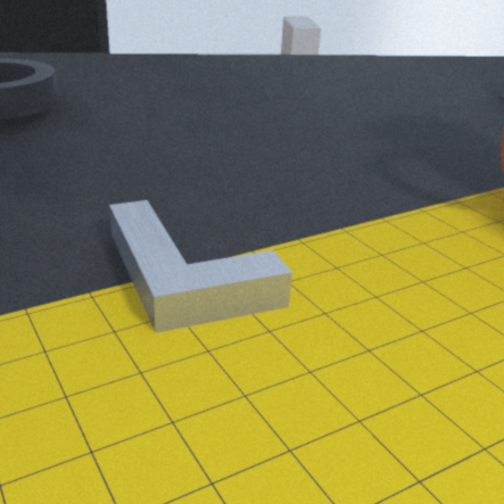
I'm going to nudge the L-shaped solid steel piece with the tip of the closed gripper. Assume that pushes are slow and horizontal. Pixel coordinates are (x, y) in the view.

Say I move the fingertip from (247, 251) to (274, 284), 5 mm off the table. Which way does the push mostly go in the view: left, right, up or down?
down

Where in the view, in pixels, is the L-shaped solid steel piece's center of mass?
(176, 266)

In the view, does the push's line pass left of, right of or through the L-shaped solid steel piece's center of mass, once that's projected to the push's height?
Right of it

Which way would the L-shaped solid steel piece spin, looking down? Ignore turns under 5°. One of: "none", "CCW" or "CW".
CW
